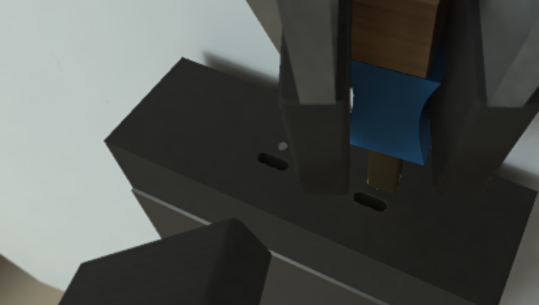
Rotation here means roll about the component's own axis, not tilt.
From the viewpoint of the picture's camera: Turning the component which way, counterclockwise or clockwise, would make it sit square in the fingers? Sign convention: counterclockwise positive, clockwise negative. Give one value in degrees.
19

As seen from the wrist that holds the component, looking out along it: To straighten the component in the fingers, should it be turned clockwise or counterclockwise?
Counterclockwise

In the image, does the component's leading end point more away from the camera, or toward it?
Away
